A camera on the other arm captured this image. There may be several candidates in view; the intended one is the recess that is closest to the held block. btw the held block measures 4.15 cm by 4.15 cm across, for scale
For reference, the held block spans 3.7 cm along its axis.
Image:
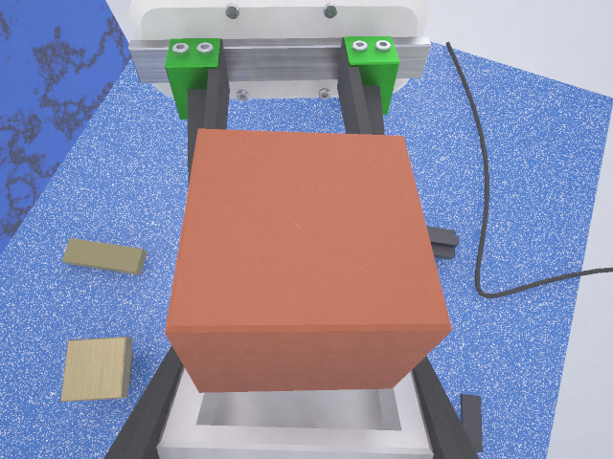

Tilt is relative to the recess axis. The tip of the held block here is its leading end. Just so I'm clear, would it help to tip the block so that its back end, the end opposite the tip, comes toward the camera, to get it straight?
No
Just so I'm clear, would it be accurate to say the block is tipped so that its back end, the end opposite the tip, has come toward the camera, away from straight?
Yes
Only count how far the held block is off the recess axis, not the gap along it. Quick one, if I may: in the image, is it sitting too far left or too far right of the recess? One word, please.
left
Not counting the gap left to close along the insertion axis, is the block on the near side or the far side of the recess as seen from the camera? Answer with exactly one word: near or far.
near
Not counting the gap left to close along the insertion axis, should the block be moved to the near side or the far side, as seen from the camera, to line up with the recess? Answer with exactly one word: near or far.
far
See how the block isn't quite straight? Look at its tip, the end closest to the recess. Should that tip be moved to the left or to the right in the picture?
Right
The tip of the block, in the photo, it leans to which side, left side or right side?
left
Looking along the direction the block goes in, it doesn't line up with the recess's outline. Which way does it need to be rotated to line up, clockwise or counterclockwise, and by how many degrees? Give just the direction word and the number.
clockwise 4
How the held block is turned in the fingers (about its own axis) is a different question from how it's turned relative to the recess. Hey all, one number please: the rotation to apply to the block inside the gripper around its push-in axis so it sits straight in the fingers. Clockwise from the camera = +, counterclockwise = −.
-2°
